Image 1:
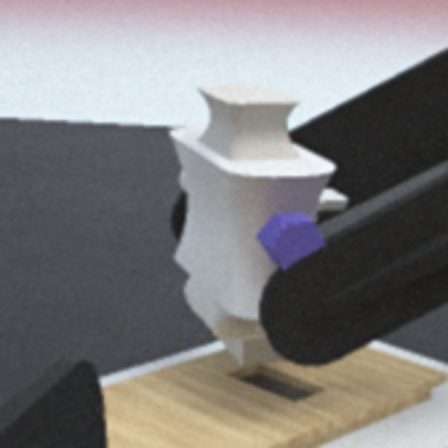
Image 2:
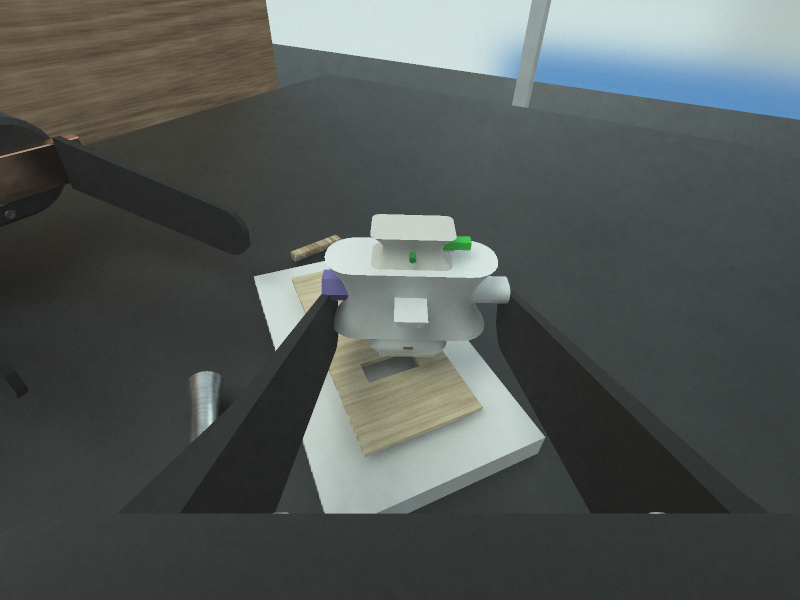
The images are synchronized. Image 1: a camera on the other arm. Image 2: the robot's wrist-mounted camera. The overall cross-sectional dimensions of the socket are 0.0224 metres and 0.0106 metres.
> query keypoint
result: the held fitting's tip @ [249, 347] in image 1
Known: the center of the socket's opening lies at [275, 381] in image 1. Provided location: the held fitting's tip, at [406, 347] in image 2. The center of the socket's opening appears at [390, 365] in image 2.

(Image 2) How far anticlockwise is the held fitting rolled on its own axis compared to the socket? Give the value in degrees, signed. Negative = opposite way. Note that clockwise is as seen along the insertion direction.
-25

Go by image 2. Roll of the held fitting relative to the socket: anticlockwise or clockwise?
clockwise
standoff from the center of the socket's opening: 6.4 mm

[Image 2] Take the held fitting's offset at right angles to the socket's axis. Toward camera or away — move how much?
4.1 mm toward the camera.
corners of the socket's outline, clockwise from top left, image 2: [360, 364], [409, 348], [420, 366], [369, 383]
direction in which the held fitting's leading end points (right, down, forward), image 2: [-0.03, 0.76, 0.65]

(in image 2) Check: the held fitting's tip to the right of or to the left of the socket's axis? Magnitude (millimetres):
6.5 mm right

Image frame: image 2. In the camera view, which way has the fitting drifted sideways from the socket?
To the right
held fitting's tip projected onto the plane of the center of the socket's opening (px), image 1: [249, 373]
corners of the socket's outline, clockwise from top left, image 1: [224, 374], [258, 363], [328, 389], [294, 402]
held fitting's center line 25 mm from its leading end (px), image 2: [409, 300]
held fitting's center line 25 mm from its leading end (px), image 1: [248, 238]

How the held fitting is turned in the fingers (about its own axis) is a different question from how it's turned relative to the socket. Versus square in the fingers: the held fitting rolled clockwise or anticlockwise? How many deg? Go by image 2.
0 deg
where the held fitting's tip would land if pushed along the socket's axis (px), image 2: [406, 358]
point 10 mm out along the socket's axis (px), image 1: [275, 339]
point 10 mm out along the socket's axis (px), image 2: [390, 348]
